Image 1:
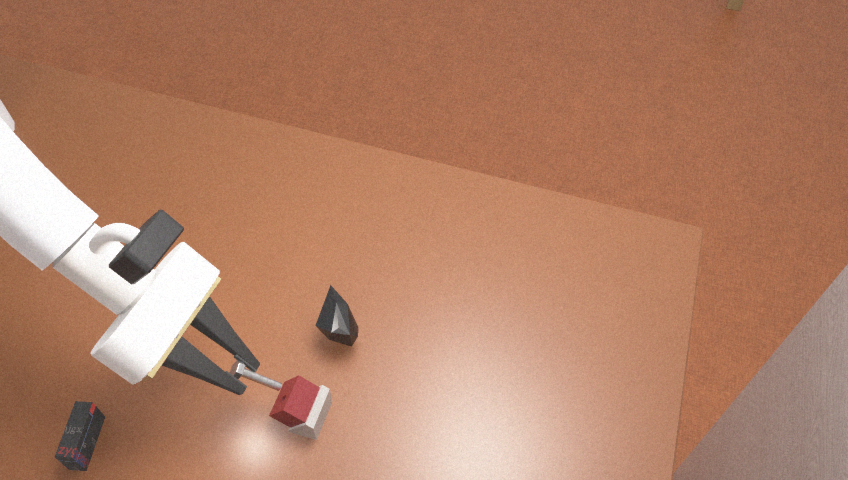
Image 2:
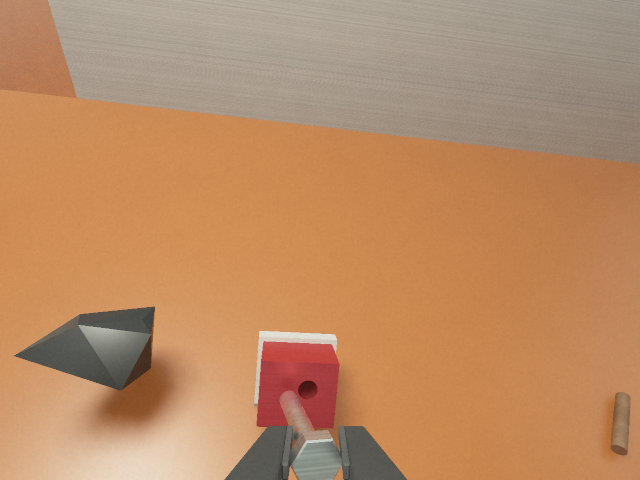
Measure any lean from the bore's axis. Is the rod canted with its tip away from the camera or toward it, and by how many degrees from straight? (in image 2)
Tip away from the camera, 3.8°
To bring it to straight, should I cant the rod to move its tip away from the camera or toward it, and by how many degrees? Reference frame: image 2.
Tip toward the camera, 3.8°
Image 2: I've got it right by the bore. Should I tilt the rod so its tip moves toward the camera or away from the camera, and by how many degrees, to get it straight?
Tip toward the camera, 3.8°
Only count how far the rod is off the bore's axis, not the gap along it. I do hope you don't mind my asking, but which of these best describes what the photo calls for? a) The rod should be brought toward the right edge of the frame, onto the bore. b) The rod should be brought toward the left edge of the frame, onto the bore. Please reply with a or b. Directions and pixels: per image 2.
a
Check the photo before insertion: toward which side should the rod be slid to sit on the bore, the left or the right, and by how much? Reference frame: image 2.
The right, 9 mm
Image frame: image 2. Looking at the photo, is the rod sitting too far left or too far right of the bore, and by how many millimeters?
Too far left, 9 mm
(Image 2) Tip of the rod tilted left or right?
Left
